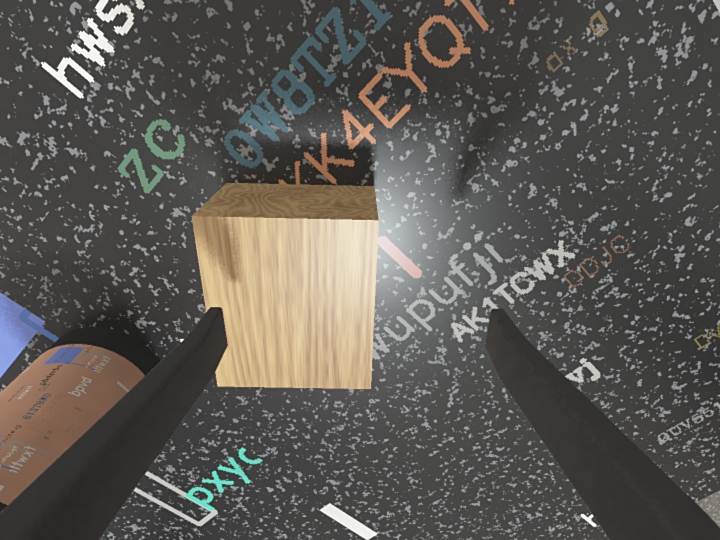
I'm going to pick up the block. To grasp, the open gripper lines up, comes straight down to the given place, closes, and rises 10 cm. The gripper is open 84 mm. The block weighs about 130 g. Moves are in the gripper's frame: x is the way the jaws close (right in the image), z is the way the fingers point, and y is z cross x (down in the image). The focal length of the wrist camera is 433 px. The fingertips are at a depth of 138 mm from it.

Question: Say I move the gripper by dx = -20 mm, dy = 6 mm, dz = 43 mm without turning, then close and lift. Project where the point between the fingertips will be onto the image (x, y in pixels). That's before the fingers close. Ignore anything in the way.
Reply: (307, 282)

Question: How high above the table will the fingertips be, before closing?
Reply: 28 mm

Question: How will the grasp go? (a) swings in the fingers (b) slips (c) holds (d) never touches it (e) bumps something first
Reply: c

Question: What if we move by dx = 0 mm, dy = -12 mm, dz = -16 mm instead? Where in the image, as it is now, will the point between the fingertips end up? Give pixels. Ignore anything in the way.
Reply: (356, 325)

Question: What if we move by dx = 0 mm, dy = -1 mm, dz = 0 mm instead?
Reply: (356, 325)

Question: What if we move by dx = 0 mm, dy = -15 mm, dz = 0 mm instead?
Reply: (357, 287)

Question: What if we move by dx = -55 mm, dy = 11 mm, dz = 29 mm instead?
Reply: (216, 310)

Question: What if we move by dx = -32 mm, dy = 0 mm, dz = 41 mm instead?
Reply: (277, 271)

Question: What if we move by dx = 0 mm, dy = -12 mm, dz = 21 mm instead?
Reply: (357, 267)
